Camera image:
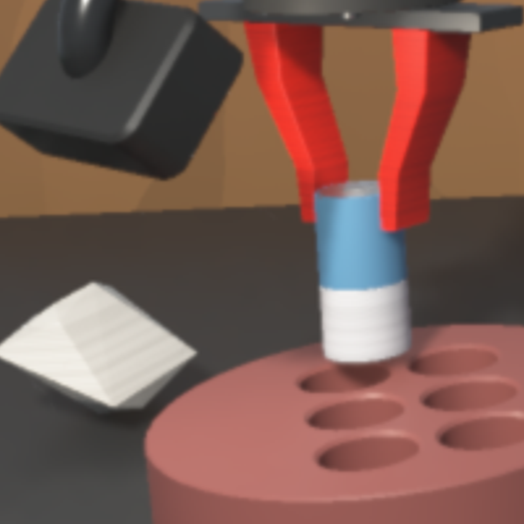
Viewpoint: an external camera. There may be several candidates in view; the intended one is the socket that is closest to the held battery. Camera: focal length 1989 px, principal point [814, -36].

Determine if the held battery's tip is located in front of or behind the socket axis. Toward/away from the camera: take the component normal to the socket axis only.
behind

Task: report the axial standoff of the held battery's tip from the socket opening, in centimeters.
0.45

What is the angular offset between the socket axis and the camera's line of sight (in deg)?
72

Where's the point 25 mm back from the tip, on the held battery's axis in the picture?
[363, 269]

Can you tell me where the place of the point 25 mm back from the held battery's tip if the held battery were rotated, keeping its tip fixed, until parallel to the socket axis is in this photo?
[361, 270]

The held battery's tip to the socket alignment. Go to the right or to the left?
left

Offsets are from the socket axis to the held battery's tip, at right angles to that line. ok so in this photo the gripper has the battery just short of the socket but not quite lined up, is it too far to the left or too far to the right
too far to the right

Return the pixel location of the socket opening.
[345, 376]

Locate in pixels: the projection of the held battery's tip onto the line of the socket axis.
[343, 362]

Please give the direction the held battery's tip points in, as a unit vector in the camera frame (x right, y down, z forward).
[0.04, 0.99, 0.10]

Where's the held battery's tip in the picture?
[368, 350]

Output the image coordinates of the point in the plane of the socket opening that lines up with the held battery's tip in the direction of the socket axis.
[369, 364]
